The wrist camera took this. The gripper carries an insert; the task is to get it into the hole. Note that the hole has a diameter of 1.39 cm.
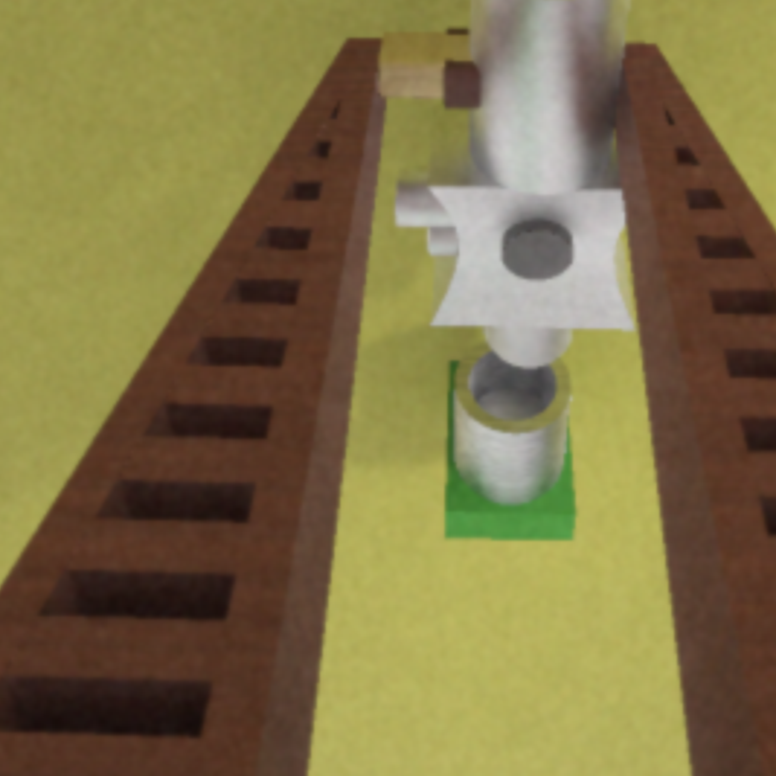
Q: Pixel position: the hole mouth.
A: (512, 382)
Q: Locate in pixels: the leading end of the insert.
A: (527, 335)
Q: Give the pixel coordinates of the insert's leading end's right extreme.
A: (566, 338)
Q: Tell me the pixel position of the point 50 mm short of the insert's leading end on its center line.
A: (546, 40)
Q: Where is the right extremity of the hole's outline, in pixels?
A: (556, 386)
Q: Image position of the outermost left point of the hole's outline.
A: (469, 378)
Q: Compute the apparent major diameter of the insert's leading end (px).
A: 78 px
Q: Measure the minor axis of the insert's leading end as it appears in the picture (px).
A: 62 px
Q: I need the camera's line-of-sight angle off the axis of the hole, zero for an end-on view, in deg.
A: 36°
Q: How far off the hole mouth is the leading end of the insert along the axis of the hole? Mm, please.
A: 21 mm
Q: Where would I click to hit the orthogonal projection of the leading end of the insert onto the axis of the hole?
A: (517, 292)
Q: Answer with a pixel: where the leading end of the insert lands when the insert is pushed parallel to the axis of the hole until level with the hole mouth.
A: (521, 425)
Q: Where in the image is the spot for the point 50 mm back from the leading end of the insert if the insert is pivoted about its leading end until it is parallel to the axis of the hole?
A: (546, 40)
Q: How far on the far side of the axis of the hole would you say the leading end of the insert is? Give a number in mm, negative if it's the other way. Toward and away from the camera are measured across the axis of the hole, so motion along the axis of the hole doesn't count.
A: -8
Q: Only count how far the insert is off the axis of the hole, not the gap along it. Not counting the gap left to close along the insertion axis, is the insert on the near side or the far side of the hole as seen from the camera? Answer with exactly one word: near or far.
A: near
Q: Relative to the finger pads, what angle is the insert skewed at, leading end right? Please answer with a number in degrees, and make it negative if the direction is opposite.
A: 0
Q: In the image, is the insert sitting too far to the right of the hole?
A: Yes
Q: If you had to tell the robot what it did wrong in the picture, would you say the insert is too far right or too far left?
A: I'd say it's too far right.
